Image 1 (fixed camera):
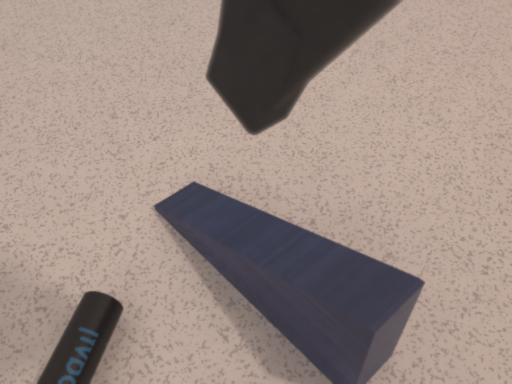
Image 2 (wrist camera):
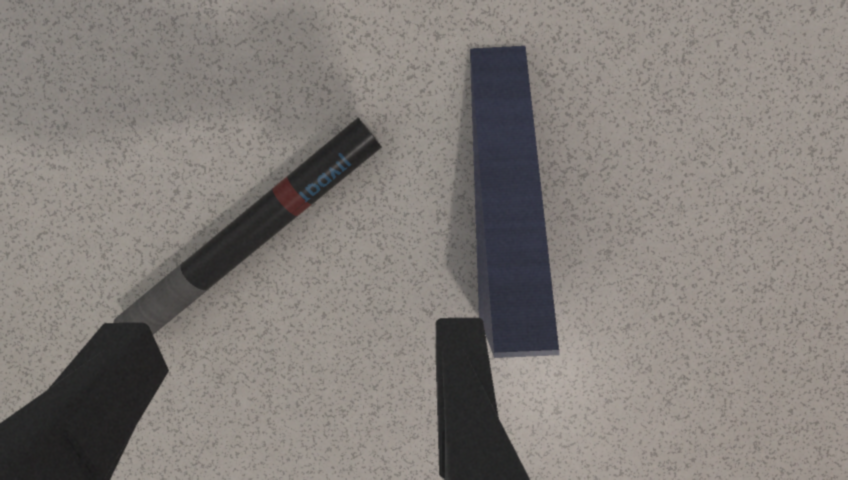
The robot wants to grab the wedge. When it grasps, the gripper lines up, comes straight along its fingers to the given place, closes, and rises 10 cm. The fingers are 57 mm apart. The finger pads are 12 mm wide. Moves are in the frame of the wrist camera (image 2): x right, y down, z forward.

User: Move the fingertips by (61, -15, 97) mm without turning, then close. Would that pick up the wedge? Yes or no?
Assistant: Yes

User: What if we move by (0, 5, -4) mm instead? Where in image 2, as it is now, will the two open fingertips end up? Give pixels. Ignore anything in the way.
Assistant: (148, 380) and (436, 376)

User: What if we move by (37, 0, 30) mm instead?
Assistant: (361, 321) and (570, 318)

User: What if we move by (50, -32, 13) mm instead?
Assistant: (402, 198) and (645, 193)

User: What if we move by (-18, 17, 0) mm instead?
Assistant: (71, 428) and (345, 424)
